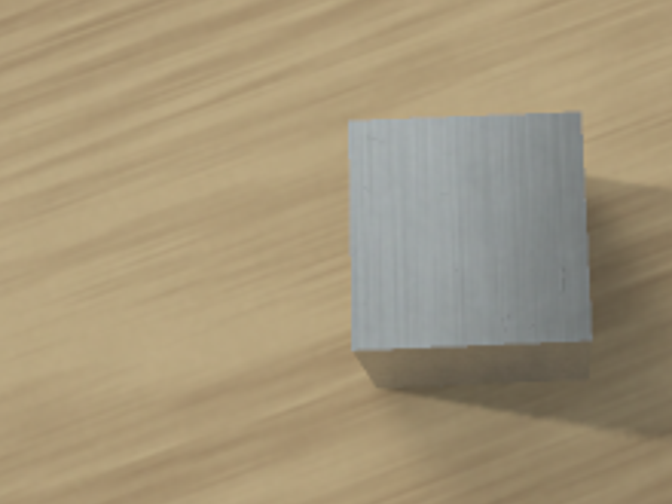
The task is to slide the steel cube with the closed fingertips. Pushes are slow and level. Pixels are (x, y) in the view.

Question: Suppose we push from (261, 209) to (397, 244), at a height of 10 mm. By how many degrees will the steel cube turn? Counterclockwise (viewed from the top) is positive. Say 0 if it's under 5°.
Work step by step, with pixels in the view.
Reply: In the view, it goes mostly right.
The center of mass is at (474, 256). Projected to the push's height, it's at (476, 265).
The push's line passes through the center of mass.
Pushing right, through the center of mass, slides it with almost no turn.
Answer: 0
